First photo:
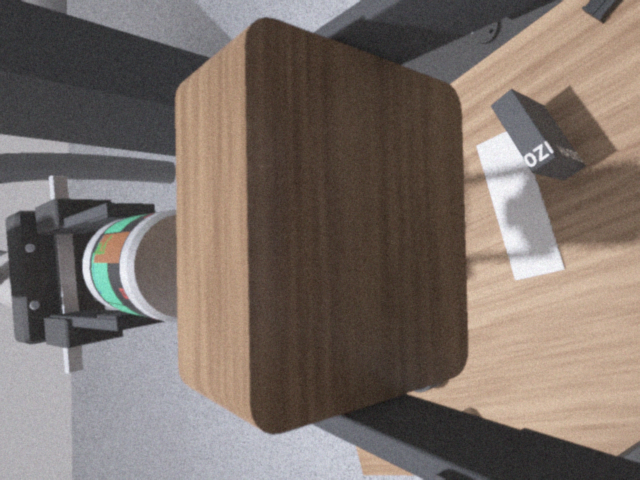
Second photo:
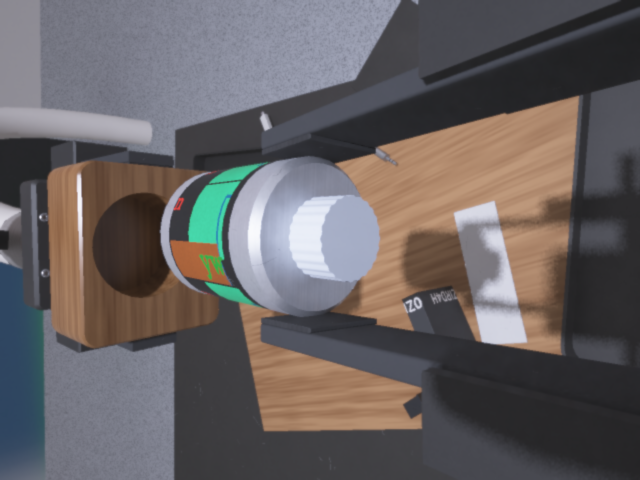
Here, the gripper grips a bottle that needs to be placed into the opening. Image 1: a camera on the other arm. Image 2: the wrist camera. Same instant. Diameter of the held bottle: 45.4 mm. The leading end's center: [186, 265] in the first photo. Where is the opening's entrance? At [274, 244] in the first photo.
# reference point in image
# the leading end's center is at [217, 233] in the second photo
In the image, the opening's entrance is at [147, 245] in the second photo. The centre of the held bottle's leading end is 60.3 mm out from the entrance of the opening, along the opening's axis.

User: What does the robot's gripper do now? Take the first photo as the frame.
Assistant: Tilt the bottle's tail end 6 deg away from the viewer, pivoting on its leading end. Shift the bottle 7 mm toward the top of the picture and 3 mm away from the viewer. Then guide it straight in.
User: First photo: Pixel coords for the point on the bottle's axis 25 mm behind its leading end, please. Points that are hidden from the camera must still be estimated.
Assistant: [159, 264]
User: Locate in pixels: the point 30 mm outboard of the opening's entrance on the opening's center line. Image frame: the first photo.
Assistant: [228, 246]
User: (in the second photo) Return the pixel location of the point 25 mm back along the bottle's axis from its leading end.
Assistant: [256, 234]
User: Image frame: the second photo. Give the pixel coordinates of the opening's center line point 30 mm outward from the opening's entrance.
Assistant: [182, 247]
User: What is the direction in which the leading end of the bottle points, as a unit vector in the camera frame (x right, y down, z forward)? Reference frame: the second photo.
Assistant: [-0.68, -0.03, 0.73]
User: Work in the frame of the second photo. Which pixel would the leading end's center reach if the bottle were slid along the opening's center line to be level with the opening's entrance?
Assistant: [140, 231]
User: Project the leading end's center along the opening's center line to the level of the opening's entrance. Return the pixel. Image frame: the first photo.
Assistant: [265, 268]
